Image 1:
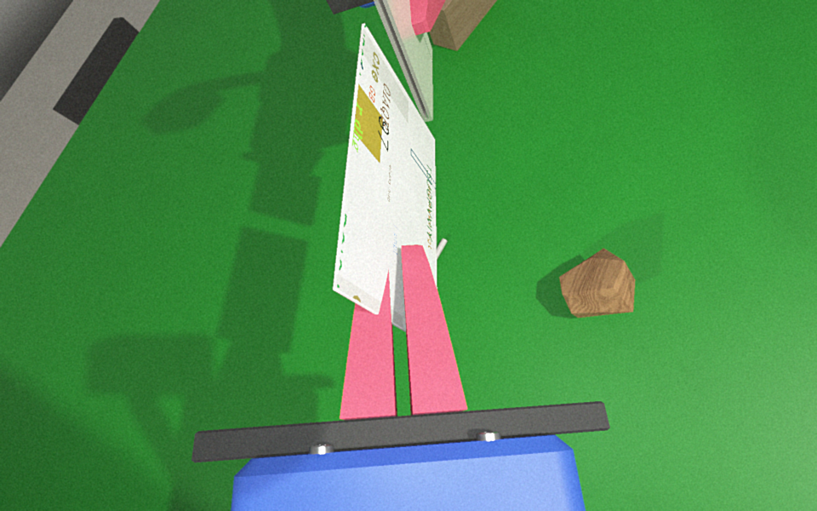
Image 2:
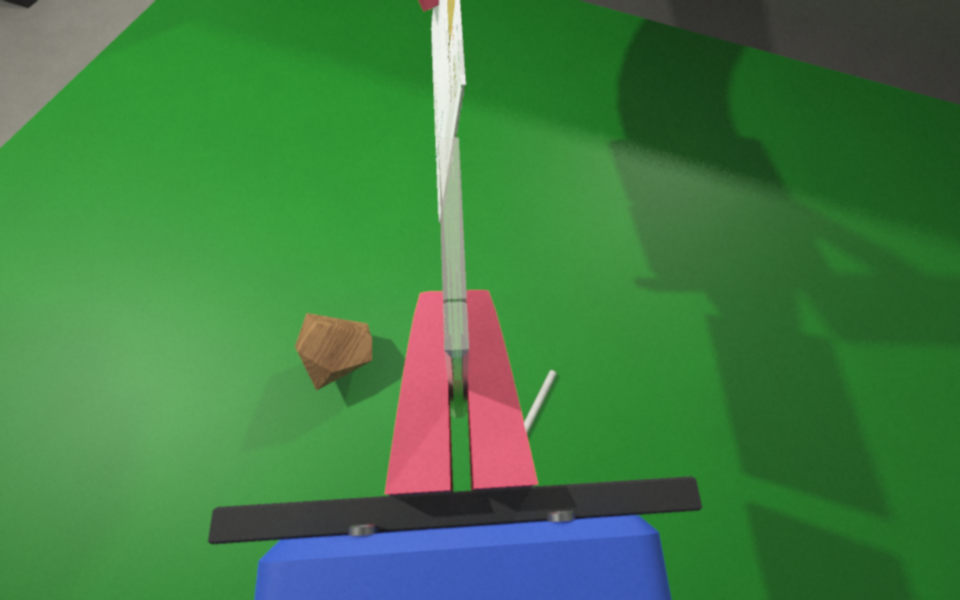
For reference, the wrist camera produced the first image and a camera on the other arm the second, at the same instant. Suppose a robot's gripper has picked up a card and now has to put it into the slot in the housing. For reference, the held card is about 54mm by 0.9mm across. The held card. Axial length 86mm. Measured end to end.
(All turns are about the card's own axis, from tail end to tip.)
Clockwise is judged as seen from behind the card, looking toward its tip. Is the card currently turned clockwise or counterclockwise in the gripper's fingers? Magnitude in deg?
Counterclockwise, 26 degrees
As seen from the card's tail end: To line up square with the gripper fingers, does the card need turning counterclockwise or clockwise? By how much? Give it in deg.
Clockwise, 26 degrees
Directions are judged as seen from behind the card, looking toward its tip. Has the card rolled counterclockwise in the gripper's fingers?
Yes
